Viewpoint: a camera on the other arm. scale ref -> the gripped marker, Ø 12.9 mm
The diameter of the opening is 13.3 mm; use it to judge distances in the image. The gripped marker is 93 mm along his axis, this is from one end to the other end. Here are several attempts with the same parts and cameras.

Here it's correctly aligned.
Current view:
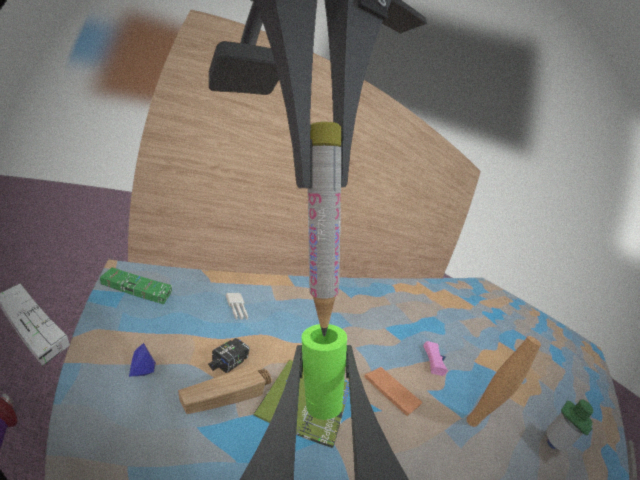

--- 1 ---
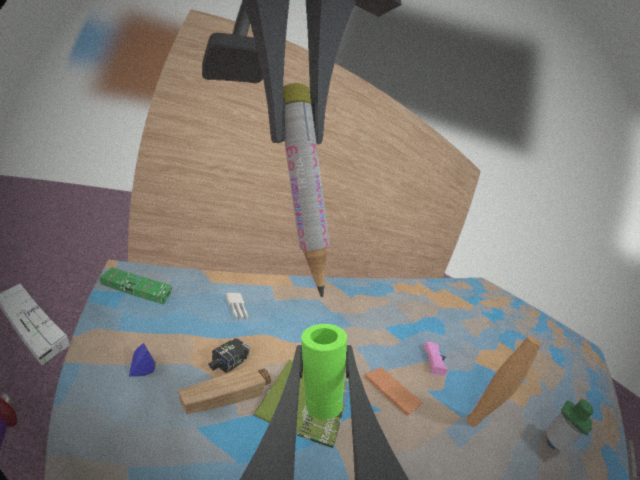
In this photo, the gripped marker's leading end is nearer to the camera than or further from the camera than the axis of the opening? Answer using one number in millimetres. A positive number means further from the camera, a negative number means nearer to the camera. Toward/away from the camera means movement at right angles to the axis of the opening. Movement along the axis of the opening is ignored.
+4
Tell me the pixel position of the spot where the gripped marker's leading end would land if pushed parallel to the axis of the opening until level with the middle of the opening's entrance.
(322, 331)

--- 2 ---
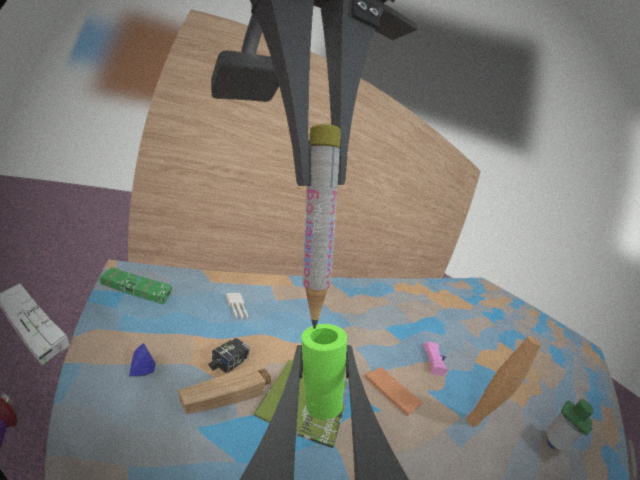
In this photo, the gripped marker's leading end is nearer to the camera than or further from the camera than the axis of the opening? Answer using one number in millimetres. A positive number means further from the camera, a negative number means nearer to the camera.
+5
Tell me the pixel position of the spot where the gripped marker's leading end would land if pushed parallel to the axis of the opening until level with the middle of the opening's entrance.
(314, 329)

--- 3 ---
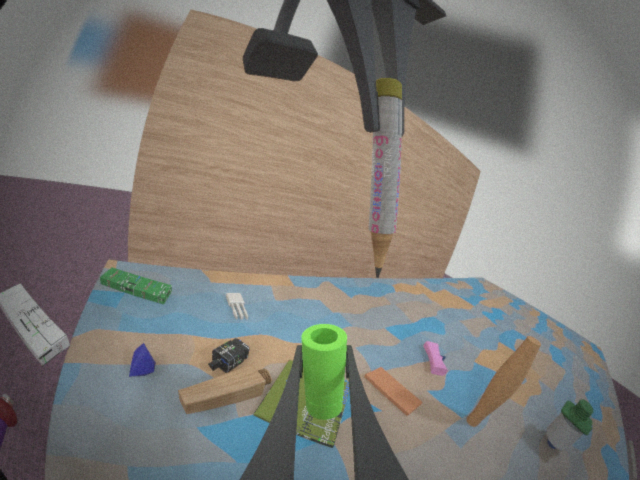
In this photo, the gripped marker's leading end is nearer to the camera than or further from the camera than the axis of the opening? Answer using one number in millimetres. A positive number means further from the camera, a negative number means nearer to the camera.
+17
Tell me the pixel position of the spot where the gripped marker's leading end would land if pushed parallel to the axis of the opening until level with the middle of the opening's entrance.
(373, 319)

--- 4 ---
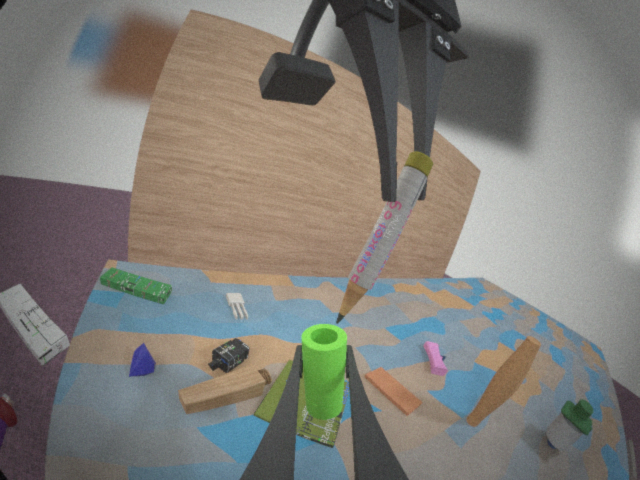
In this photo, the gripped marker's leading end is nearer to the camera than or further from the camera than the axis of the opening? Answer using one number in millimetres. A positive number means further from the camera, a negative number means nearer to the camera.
+9
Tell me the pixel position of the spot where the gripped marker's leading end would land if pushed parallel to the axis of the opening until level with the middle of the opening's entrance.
(336, 325)

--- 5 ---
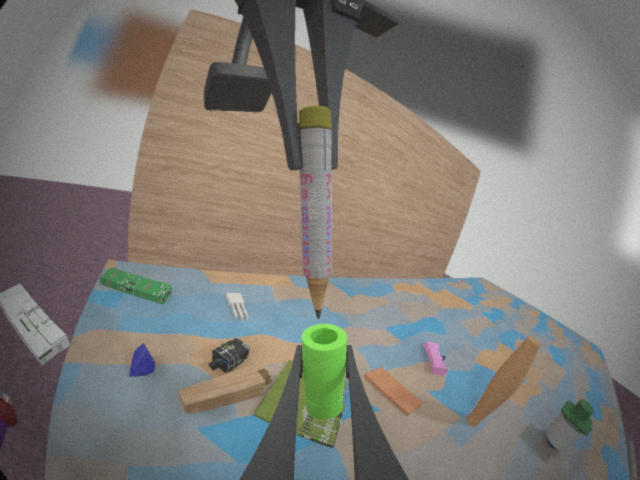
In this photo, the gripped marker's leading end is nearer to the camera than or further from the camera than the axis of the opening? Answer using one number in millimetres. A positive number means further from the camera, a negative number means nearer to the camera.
+4
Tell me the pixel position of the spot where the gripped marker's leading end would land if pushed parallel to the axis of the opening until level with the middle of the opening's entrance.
(318, 330)

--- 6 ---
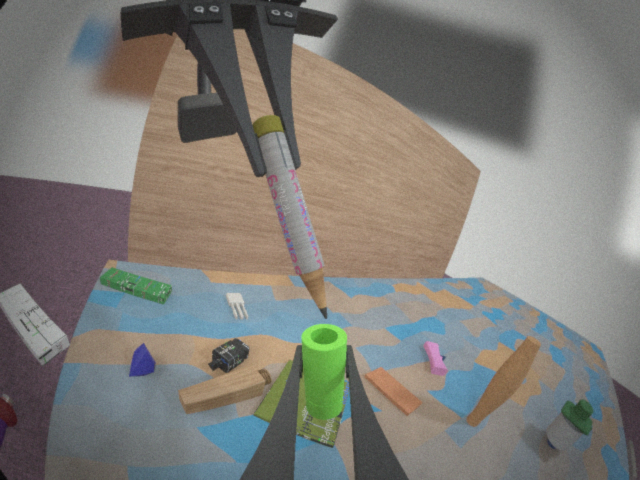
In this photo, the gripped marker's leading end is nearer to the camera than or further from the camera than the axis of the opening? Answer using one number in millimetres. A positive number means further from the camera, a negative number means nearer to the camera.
-1
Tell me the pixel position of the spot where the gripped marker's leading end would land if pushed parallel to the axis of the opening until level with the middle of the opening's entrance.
(326, 337)

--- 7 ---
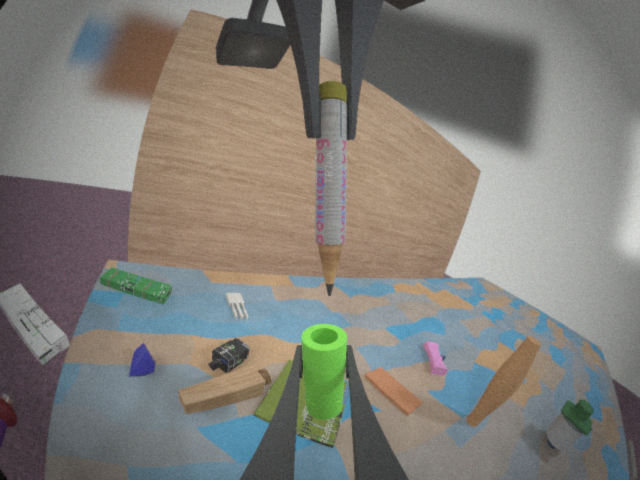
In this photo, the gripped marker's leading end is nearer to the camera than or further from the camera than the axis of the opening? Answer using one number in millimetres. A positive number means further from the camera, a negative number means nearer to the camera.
+1
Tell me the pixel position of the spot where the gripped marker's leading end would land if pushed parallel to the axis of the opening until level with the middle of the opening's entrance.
(329, 334)
